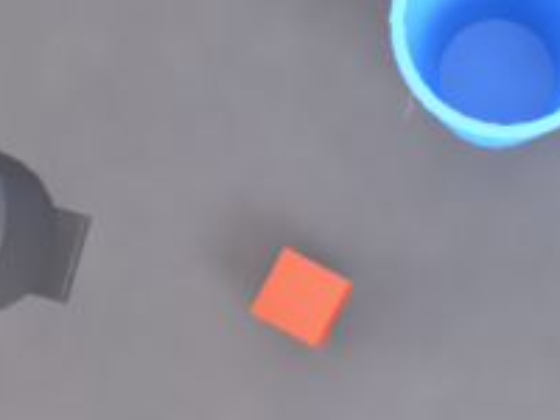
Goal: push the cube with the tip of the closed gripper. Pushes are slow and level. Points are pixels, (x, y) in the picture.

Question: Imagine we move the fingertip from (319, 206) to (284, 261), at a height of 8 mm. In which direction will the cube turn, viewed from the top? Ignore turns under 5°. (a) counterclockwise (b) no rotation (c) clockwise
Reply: a
